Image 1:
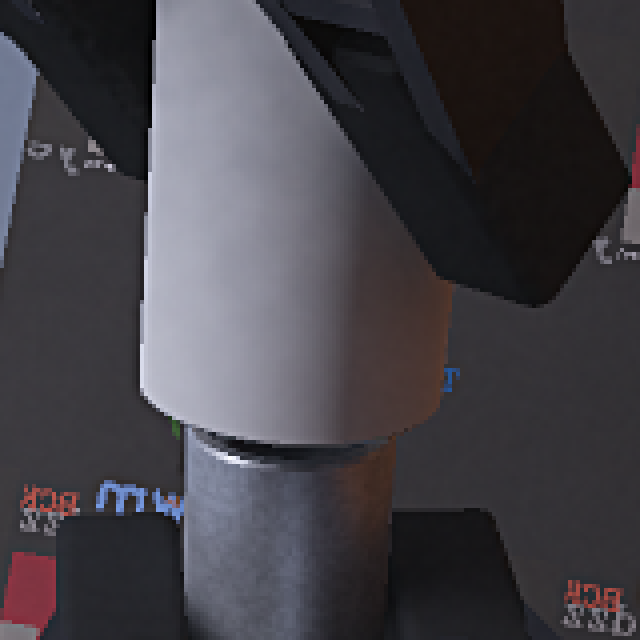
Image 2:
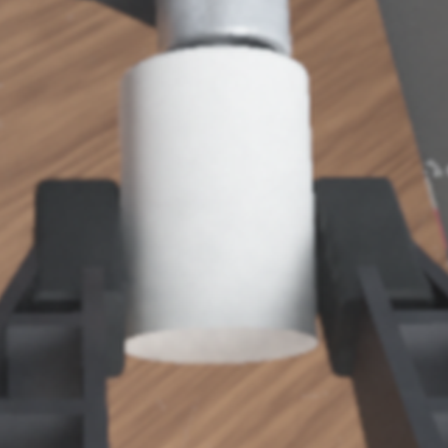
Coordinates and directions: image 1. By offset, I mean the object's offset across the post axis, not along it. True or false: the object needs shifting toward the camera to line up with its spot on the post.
False

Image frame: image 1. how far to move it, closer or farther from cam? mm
farther, 3 mm

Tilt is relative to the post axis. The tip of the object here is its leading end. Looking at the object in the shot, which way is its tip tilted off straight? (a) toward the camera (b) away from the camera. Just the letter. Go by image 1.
a

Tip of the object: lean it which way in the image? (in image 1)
Right

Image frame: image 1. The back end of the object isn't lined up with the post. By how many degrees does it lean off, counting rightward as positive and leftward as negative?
+2°
